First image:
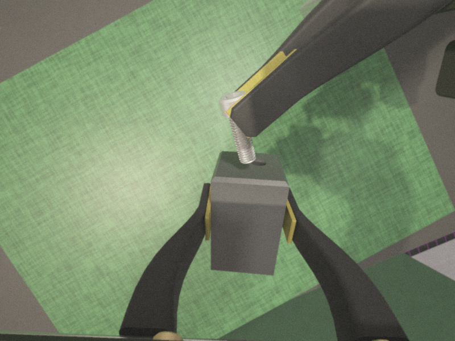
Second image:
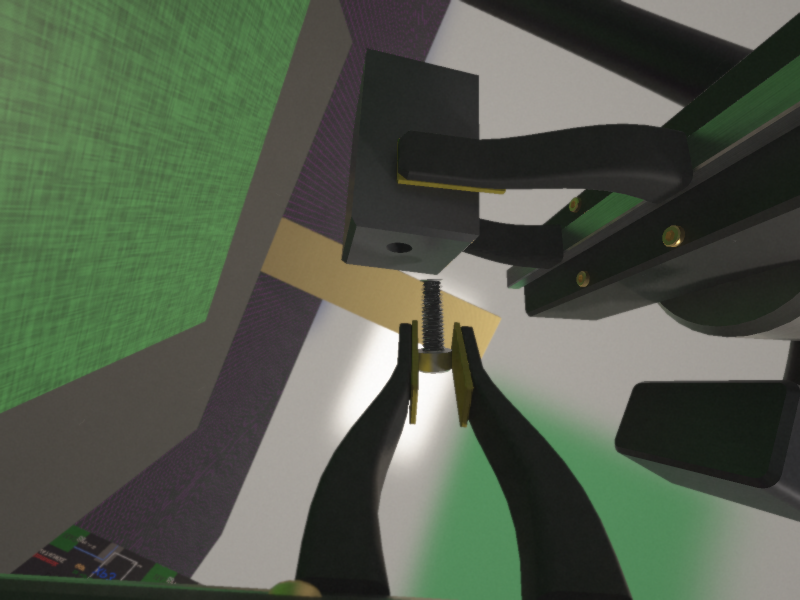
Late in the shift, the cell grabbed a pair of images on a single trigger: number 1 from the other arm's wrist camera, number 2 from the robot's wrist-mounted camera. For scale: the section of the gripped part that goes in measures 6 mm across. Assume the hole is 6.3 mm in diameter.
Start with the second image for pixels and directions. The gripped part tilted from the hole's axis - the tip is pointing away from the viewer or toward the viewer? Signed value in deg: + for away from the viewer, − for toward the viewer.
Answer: -18
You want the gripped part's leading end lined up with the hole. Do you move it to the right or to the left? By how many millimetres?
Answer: left, 8 mm
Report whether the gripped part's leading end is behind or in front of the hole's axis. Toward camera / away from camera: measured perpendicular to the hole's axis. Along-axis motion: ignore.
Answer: behind
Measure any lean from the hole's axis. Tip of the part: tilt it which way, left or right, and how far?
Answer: 4° to the right
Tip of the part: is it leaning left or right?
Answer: Left.
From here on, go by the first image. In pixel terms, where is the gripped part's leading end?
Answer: (247, 159)
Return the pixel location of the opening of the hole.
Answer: (258, 162)
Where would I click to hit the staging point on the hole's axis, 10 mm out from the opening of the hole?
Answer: (260, 139)
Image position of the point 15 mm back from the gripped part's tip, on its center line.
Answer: (238, 120)
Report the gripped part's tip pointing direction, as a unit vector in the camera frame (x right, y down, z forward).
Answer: [0.25, 0.81, 0.53]
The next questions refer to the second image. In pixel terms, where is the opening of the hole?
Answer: (399, 247)
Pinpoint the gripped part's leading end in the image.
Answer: (431, 279)
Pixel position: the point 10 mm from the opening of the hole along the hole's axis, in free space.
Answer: (396, 287)
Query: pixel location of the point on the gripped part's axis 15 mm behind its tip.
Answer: (433, 338)
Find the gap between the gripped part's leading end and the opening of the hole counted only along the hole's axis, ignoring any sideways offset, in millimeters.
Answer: 5 mm
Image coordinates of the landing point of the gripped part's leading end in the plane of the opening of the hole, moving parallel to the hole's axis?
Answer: (432, 259)
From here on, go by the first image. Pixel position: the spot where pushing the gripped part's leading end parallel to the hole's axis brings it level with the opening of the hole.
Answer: (246, 172)
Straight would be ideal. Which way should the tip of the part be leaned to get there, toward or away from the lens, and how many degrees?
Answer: Toward the lens, 10°
